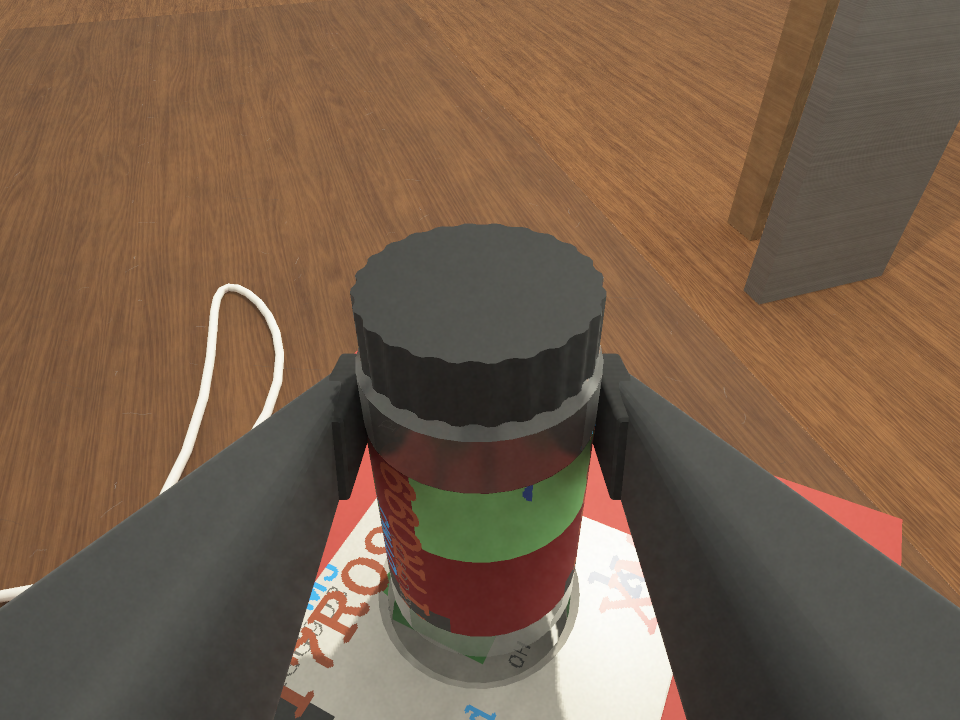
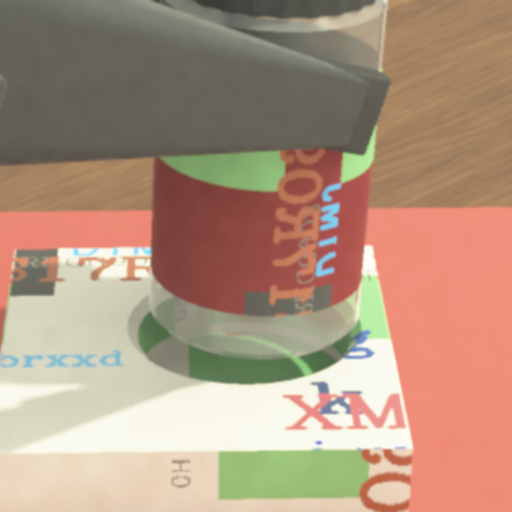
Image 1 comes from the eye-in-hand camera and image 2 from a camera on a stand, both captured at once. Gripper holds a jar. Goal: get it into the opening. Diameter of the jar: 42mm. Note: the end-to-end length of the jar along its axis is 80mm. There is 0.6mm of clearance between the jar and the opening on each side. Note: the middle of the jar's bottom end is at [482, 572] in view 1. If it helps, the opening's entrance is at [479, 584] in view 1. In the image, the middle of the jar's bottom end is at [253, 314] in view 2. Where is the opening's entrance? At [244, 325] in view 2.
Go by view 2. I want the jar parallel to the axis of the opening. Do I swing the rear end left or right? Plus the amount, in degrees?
Left, 3°
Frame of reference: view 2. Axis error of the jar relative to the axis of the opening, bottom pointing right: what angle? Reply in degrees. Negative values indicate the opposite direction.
-3
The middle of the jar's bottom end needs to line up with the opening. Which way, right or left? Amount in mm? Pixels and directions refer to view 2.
Left, 1.8 mm
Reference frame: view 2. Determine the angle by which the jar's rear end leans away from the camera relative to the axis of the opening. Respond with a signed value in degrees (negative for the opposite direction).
+2
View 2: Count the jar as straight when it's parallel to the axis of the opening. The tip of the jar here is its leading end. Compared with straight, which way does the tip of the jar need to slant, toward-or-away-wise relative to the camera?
Away from the camera
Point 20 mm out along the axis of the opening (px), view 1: [478, 537]
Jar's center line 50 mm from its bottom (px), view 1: [480, 420]
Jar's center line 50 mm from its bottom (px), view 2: [268, 78]
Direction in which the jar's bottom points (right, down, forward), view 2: [-0.05, 0.87, 0.48]
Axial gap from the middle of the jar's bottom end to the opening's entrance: 2.4 mm
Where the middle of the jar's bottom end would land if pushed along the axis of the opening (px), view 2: [253, 324]
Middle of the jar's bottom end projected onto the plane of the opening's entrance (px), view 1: [482, 578]
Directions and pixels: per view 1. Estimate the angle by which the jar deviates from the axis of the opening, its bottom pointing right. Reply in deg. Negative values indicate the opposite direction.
0
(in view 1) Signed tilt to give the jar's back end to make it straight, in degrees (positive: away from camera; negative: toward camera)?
-3°
